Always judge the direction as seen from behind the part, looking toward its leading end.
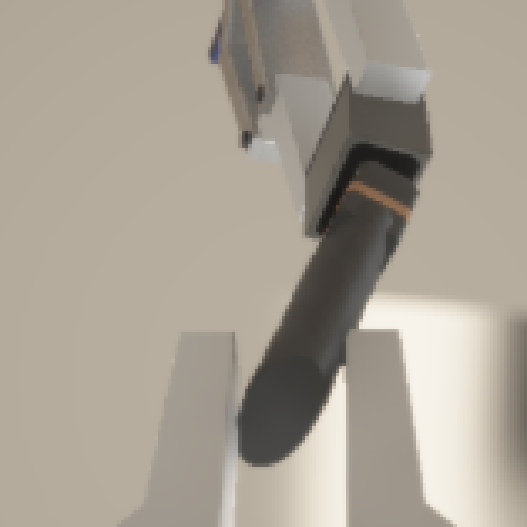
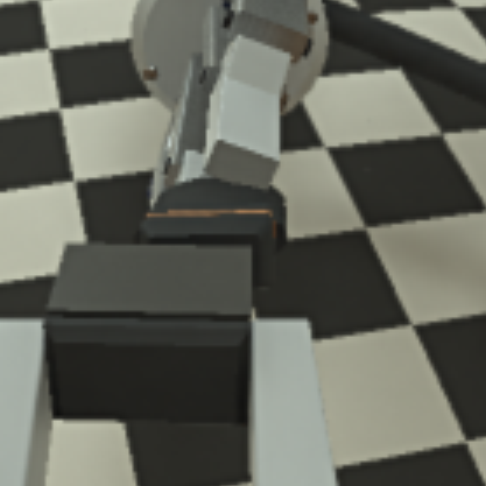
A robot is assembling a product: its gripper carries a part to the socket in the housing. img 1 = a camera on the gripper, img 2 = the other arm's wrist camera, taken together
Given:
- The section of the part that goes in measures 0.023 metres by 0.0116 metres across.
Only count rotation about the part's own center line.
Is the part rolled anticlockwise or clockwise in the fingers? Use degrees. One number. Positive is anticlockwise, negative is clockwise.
-24.5

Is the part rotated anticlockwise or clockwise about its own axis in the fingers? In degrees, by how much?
Clockwise, 24.5 degrees
